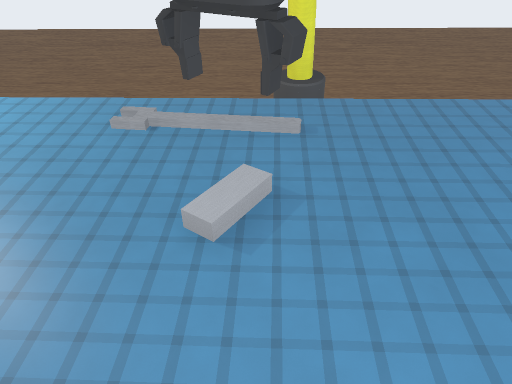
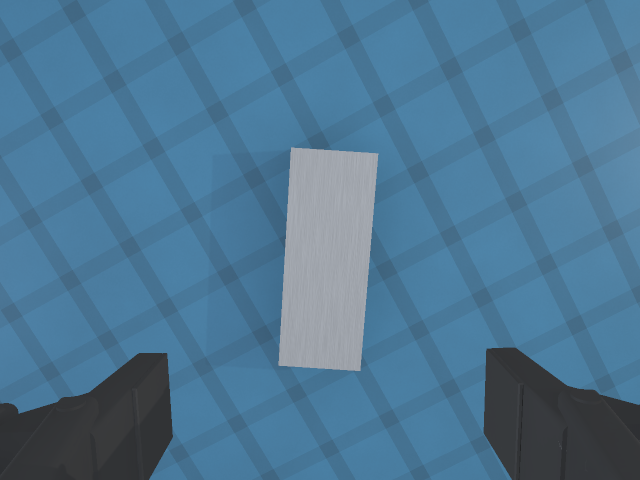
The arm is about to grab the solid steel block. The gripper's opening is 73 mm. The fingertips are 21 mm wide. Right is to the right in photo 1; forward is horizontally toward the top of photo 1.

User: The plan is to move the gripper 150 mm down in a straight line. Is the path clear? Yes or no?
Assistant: No
